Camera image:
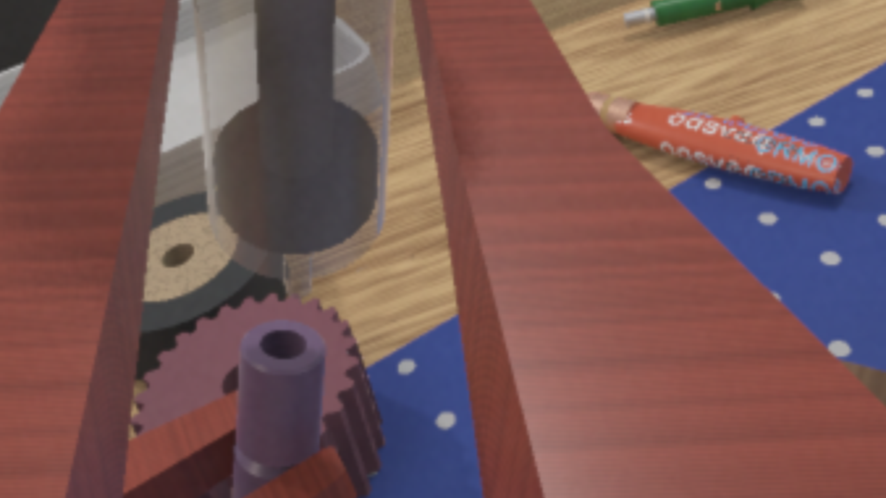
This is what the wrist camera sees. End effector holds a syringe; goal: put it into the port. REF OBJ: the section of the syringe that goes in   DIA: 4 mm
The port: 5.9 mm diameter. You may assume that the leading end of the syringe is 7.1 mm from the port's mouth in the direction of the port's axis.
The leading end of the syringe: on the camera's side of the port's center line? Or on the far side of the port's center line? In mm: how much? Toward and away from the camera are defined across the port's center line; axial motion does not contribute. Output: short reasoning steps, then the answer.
Tip at (298, 287), port at (283, 344)
Gap along the axis ≈ 7.1 mm
Pushed straight in, it lands at (295, 339)
Its miss has a component of 5.4 px away from the camera
Scale that way ≈ 4.98 px/mm
Offset = 5.4 / 4.98 = 1.1 mm
Final answer: Far side, 1.1 mm

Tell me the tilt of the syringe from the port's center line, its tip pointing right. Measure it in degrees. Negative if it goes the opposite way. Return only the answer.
3

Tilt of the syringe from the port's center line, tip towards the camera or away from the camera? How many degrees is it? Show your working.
If it were straight, the syringe would be seen about 58° from end-on
It's seen about 38° from end-on
Its rear end leans 58 - 38 = 20° towards the camera, so its tip points away from the camera
Final answer: Away, 20°
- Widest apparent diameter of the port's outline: 47 px
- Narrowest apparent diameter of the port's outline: 29 px
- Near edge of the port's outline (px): (282, 359)
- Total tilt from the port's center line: 21°
